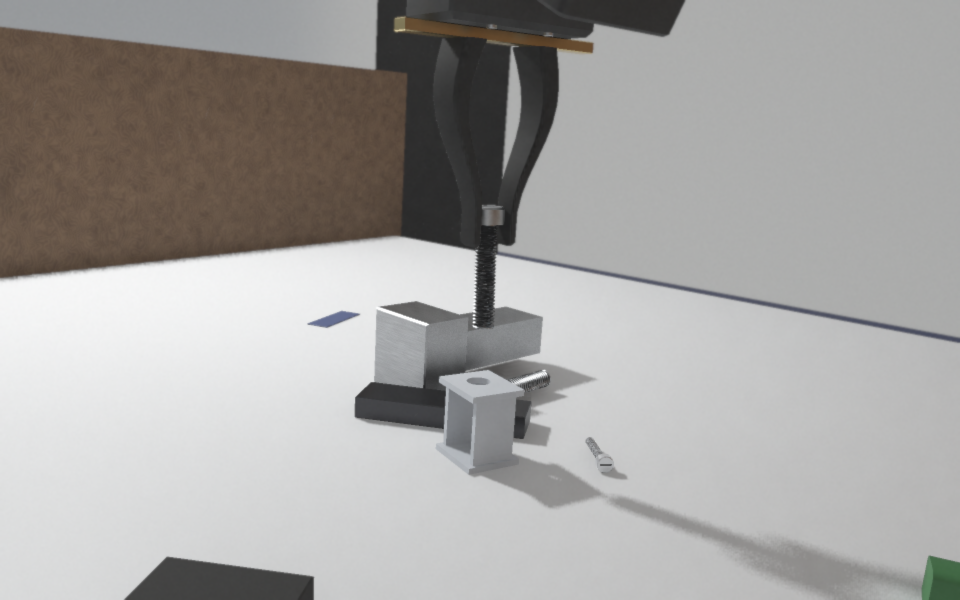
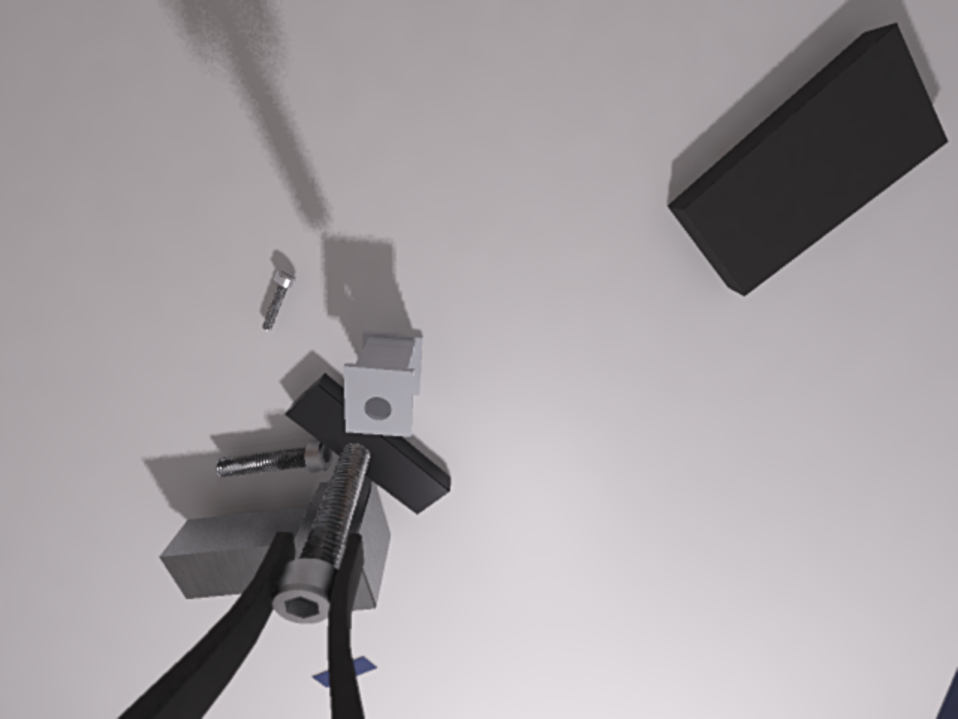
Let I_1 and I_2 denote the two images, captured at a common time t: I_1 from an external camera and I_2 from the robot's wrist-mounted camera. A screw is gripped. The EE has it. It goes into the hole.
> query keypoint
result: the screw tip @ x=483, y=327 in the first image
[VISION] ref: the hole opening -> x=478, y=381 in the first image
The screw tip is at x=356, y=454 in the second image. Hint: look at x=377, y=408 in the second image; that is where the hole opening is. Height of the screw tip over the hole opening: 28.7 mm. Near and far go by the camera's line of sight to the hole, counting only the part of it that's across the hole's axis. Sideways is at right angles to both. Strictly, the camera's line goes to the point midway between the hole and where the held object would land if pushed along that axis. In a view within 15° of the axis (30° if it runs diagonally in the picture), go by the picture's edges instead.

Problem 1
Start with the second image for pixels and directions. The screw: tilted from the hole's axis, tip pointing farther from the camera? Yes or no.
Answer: No
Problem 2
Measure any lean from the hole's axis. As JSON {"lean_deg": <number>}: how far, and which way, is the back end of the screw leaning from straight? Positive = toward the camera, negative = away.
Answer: {"lean_deg": -2.7}
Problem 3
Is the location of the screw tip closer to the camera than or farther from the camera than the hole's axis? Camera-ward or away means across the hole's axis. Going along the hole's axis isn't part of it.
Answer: Farther
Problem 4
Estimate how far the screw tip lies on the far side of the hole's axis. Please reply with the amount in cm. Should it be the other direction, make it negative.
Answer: 0.50
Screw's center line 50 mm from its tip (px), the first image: x=486, y=234
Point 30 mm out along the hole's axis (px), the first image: x=482, y=327
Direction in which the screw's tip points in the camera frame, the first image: [-0.03, 0.98, 0.18]
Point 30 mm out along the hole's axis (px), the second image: x=363, y=448
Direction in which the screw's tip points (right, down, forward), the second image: [-0.01, -0.48, 0.88]
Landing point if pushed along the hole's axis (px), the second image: x=370, y=415
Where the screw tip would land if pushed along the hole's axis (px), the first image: x=480, y=378
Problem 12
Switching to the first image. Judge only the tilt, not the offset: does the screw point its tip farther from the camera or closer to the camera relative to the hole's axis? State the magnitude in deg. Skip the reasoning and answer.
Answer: Closer, 2.3 degrees
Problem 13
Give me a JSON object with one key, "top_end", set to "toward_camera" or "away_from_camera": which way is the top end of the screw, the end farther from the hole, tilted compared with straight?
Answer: {"top_end": "away_from_camera"}
